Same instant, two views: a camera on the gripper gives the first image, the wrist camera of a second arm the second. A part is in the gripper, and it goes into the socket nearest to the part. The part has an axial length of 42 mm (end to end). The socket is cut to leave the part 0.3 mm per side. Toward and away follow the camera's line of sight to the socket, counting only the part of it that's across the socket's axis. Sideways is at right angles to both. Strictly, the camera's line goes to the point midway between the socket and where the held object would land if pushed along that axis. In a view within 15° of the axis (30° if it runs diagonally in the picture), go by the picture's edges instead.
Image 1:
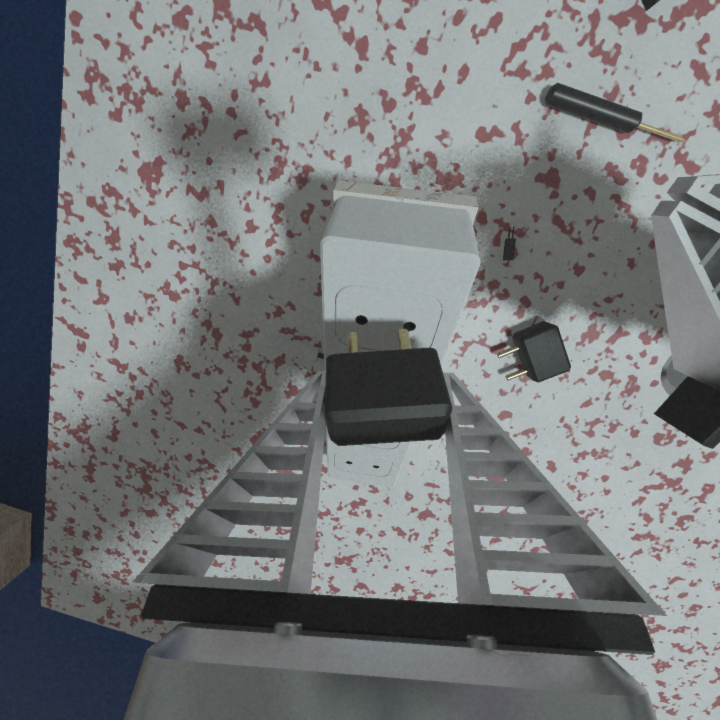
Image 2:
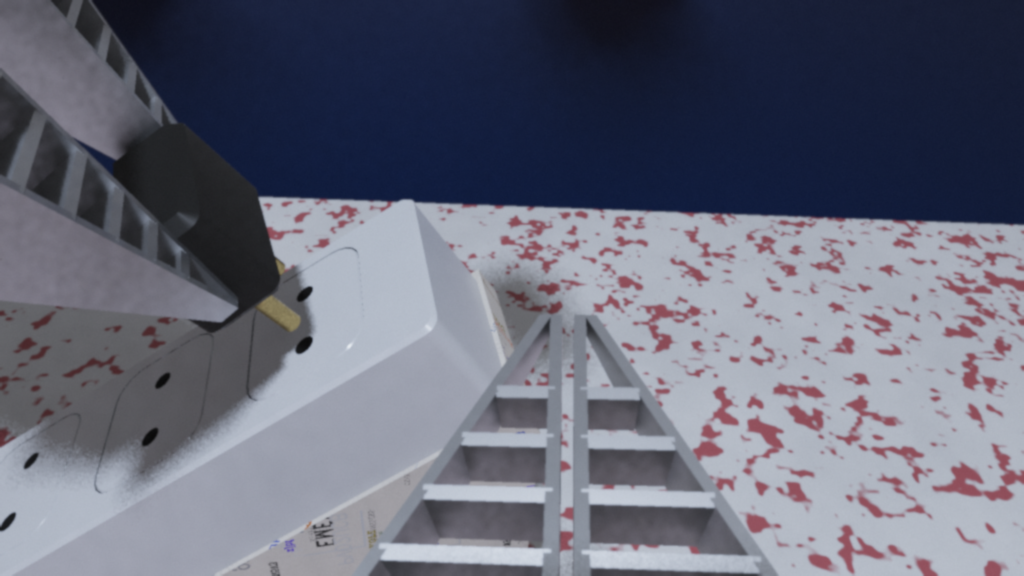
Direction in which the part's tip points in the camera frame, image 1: [-0.04, -0.75, 0.66]
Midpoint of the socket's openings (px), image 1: (385, 323)
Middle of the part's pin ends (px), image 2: (286, 296)
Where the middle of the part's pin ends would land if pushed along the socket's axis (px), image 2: (303, 312)
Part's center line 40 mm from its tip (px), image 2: (150, 191)
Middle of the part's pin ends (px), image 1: (377, 333)
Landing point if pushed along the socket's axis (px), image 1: (379, 323)
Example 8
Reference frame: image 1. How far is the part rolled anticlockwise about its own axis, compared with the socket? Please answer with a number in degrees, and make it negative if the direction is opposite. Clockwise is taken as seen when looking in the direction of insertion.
7
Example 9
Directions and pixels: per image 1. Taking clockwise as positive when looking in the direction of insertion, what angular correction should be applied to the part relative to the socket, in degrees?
7°
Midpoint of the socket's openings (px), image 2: (304, 318)
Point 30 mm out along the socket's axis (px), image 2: (211, 232)
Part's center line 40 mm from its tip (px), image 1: (388, 426)
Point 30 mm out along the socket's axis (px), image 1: (378, 383)
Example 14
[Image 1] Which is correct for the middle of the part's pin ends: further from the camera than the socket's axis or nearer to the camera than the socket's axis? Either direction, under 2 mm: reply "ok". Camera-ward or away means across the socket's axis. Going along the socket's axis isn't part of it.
ok
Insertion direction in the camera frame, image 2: [0.47, 0.63, 0.62]
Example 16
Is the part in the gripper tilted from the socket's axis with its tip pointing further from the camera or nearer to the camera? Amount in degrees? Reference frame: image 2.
Further, 9 degrees
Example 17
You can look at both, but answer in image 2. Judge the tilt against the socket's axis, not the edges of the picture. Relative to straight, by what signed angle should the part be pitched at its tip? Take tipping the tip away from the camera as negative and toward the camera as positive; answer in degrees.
+9°
